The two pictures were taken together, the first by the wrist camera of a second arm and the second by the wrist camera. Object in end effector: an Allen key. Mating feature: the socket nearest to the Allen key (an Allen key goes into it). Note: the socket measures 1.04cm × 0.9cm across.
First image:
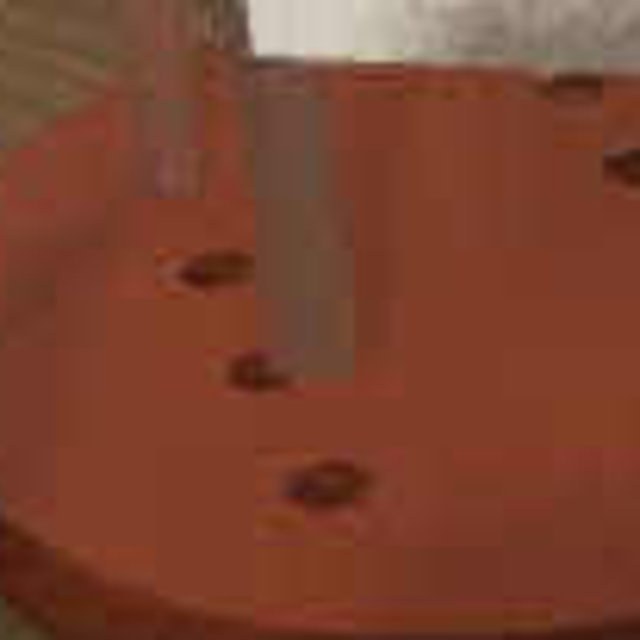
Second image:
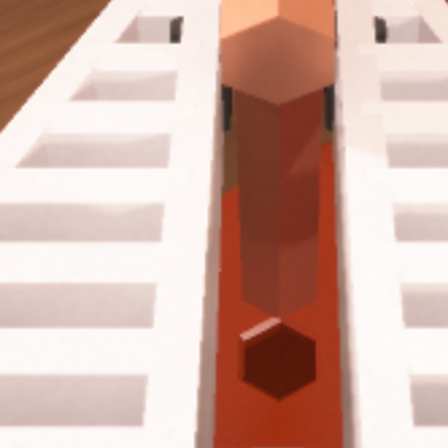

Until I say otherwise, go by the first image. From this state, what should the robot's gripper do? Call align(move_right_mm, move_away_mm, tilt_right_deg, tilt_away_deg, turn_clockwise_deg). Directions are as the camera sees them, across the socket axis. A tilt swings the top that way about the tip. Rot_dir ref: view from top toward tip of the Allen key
align(-0.1, 0.1, 0, 0, 0)
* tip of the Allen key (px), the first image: (313, 362)
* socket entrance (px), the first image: (326, 480)
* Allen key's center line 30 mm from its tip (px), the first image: (285, 116)
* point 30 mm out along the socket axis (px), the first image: (299, 248)
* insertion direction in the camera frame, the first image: [0.07, 0.86, 0.50]
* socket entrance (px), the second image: (280, 357)
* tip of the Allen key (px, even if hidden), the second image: (279, 284)
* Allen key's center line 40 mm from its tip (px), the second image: (278, 48)
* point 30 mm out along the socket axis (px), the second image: (280, 208)
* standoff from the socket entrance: 16 mm
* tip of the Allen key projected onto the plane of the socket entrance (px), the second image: (279, 357)
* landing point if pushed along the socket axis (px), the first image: (327, 480)
